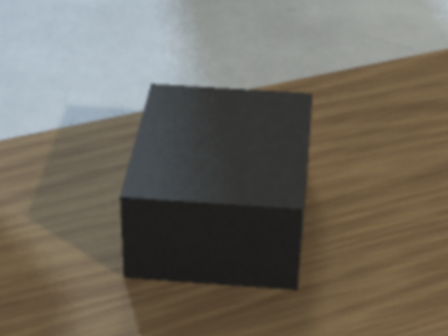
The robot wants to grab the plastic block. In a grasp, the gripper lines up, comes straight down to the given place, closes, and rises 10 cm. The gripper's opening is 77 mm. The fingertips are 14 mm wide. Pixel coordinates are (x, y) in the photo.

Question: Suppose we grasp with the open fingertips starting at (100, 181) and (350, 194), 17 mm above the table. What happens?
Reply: It's held firmly, and lifts cleanly.
